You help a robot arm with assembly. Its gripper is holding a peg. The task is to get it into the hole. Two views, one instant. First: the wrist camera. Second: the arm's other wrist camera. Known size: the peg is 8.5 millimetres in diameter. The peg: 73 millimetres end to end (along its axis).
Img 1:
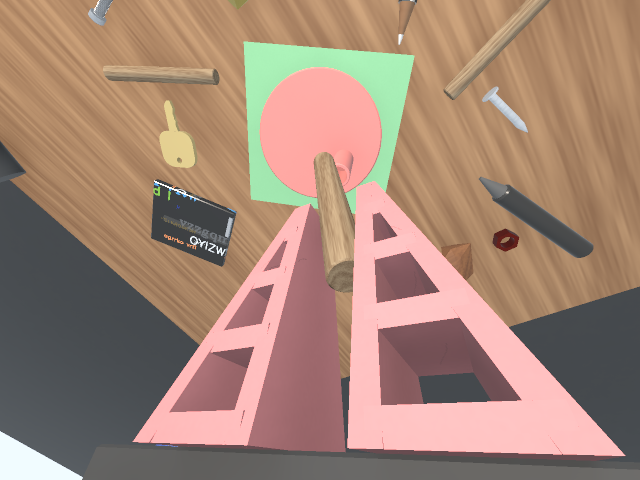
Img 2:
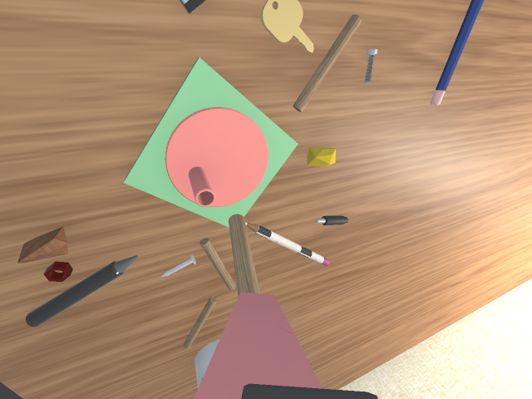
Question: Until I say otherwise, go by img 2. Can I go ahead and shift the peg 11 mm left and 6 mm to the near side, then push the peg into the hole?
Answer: No. Tilt the peg's back end 11 degrees right and 5 degrees to the near side, pivoting on its tip. Then make that move, and push it straight in.
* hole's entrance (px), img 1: (337, 175)
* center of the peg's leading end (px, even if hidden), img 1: (323, 162)
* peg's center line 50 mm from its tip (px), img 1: (336, 218)
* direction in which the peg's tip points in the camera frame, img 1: [-0.05, -0.53, 0.84]
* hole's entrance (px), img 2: (205, 198)
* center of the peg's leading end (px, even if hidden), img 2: (236, 219)
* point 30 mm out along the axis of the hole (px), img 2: (215, 226)
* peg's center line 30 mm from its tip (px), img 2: (244, 266)
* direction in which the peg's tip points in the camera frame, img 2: [-0.21, -0.60, 0.77]
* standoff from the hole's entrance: 23 mm
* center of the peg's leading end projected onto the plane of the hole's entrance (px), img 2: (226, 199)
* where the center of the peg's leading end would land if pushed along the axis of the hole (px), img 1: (330, 151)
